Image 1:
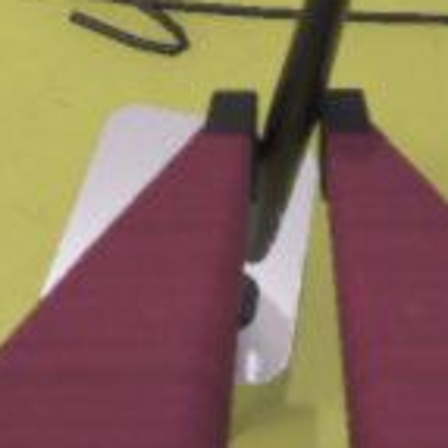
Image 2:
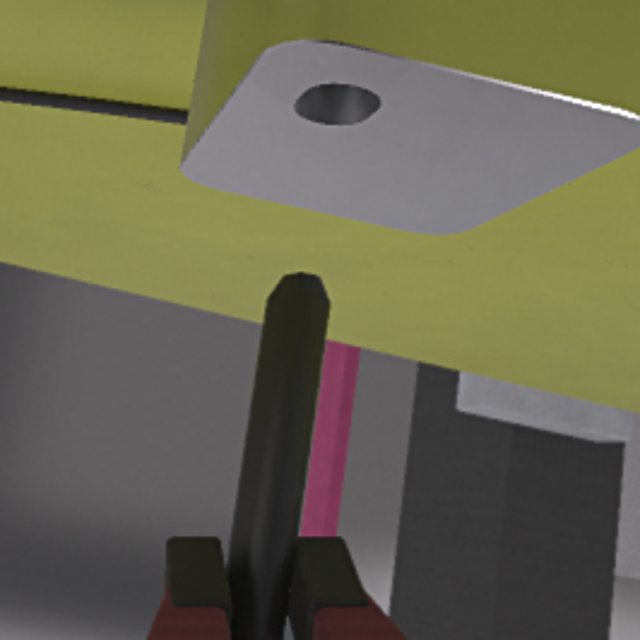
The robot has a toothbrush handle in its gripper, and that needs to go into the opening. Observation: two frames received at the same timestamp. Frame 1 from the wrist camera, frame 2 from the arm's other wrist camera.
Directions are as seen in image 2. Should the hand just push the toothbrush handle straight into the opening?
Not yet. Roll the toothbrush handle 17.5° anticlockwise, as seen from its tail end. Then guide it straight in.
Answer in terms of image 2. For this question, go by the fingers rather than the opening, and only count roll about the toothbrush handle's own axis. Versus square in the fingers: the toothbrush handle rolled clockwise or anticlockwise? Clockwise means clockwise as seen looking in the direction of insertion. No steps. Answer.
Clockwise
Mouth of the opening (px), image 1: x=234, y=300
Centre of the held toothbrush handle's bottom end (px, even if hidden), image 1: x=253, y=248
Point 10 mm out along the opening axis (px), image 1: x=238, y=285
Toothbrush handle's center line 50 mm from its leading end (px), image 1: x=288, y=130
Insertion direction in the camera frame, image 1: [-0.16, 0.59, 0.79]
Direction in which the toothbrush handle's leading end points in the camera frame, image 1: [-0.16, 0.59, 0.79]
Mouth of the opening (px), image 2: x=336, y=105
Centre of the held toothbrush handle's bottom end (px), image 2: x=301, y=277
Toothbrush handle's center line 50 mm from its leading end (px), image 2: x=255, y=590
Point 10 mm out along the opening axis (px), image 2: x=328, y=162
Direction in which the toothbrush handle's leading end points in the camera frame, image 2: [0.17, -0.97, 0.18]
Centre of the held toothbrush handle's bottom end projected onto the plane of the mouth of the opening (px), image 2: x=325, y=107
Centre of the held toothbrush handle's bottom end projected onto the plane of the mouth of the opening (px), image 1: x=239, y=295
